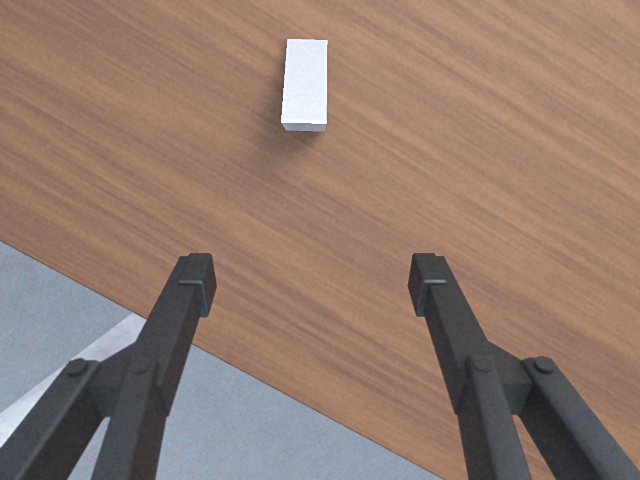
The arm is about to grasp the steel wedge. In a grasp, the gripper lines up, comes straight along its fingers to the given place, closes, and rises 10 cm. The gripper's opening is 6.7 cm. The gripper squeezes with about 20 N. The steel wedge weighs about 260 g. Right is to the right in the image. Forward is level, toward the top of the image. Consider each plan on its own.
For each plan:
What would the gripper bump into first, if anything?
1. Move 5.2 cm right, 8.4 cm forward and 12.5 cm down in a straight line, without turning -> The steel wedge
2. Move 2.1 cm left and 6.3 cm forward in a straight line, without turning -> Nothing
